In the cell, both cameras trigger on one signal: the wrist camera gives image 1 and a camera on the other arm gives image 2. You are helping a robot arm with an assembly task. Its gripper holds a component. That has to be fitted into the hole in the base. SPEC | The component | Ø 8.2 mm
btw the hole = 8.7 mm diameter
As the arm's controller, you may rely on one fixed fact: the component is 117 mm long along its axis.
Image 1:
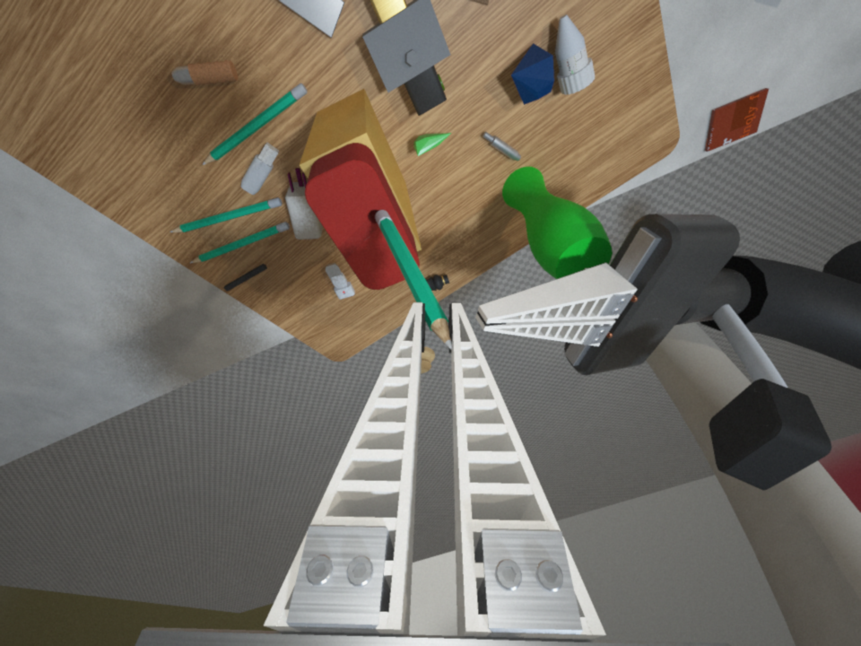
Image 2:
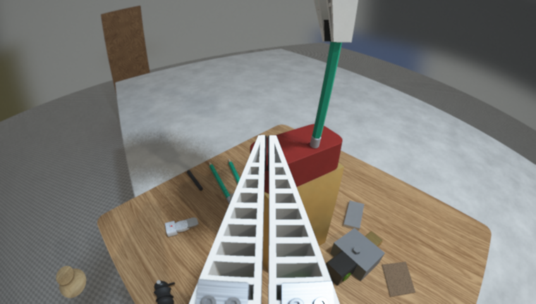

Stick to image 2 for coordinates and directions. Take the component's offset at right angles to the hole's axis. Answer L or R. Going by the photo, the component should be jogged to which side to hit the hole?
L
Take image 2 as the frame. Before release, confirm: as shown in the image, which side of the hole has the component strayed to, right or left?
Right
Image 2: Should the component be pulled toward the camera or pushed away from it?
pushed
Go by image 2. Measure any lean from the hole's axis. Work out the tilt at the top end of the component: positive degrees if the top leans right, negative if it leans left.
+5.2°
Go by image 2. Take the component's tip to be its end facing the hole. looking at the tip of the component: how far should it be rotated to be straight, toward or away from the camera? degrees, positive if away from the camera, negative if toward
-8.9°
